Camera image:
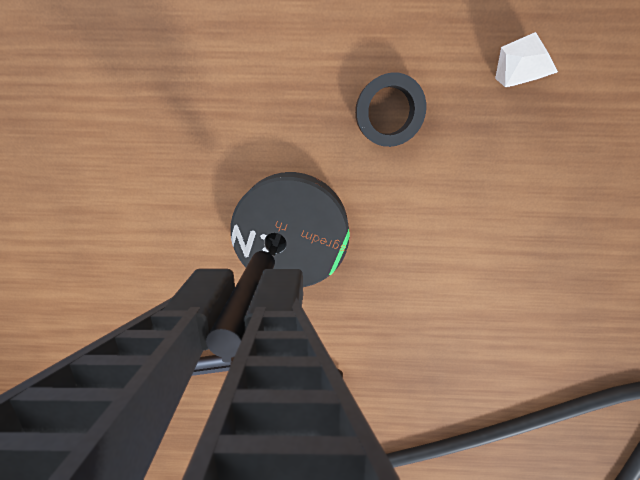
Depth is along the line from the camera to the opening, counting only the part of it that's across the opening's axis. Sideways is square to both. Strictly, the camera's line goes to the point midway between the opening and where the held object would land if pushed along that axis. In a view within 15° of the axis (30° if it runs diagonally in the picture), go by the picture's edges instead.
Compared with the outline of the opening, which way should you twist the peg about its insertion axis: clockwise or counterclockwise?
Twist it clockwise.
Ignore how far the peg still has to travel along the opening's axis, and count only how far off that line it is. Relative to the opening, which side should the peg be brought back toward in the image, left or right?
Right
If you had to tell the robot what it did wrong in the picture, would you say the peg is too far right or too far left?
I'd say it's too far left.
